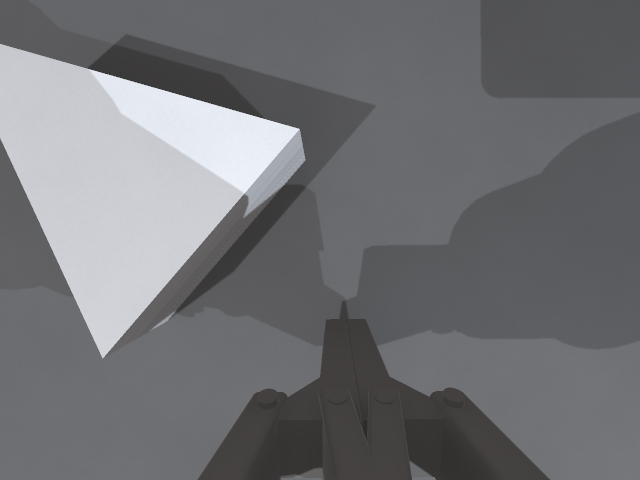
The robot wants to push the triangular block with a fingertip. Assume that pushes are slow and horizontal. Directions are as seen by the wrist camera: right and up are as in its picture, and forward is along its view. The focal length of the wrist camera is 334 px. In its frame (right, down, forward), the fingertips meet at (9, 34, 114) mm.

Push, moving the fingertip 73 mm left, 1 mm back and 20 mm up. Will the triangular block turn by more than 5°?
Yes

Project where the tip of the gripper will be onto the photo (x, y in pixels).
(130, 282)

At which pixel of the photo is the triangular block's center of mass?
(153, 184)

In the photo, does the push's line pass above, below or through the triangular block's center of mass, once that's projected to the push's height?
Below it

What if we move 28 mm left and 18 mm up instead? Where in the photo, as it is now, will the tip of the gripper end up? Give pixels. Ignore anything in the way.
(263, 286)
